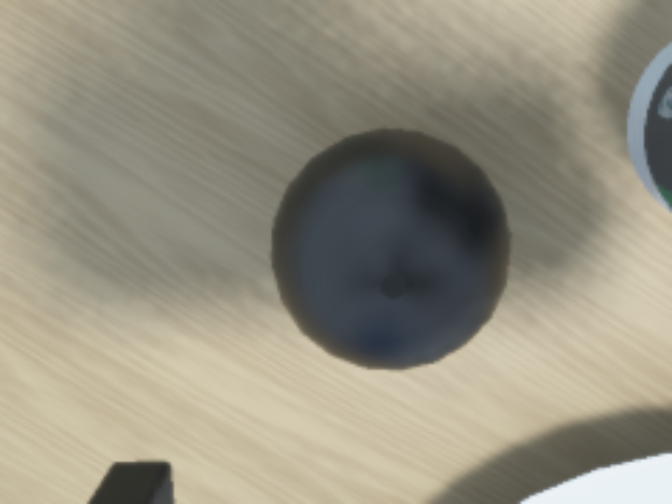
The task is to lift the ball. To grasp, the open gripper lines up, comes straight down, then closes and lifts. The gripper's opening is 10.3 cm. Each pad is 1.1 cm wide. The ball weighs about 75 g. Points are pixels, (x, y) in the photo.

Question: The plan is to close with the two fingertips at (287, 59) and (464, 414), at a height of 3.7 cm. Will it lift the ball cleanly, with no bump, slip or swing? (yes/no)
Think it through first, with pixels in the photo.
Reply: Way in: clear.
The fingers overlap it by 2.5 cm from their tips.
Width at the pads: 5.9 cm
Once gripped, the pads press on it about 10° from head-on.
Weight: about 75 g
Center of mass: (391, 246), 0.2 cm horizontally from the middle of where it's gripped
The pads can hold that.
Answer: yes
